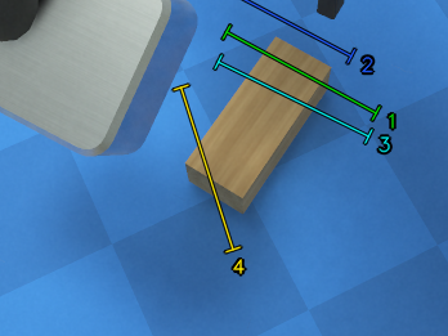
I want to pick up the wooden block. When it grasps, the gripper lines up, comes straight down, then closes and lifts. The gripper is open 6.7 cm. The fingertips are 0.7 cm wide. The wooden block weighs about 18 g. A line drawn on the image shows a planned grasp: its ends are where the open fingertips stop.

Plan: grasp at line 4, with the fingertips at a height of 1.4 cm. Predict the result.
It slips out as the fingers close.
